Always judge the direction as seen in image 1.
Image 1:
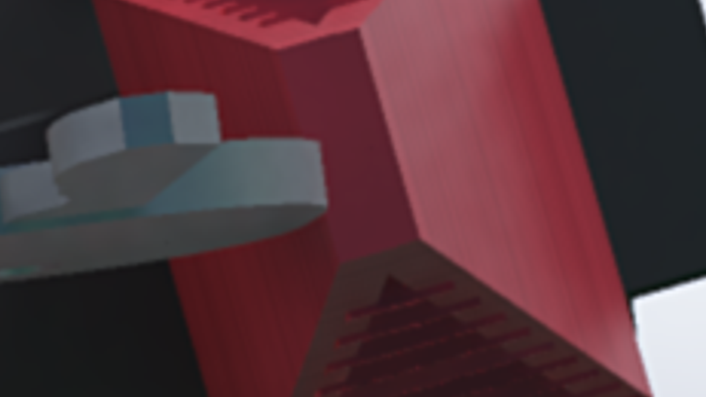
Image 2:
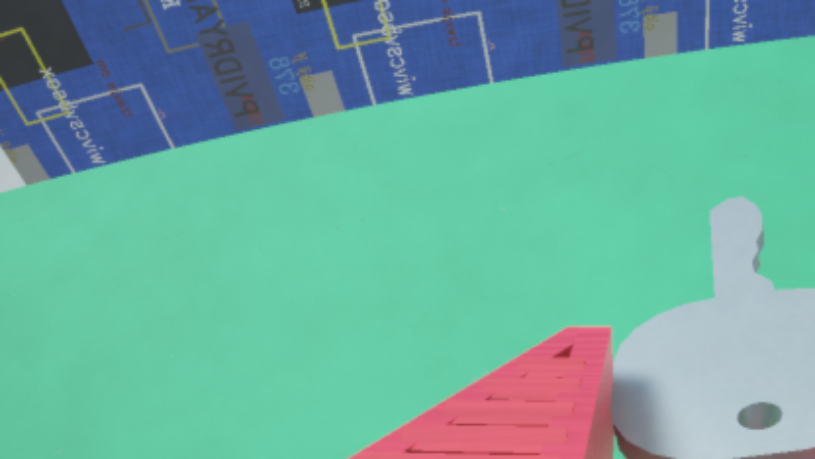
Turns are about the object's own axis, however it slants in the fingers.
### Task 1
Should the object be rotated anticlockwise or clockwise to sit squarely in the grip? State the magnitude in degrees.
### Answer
anticlockwise, 9°
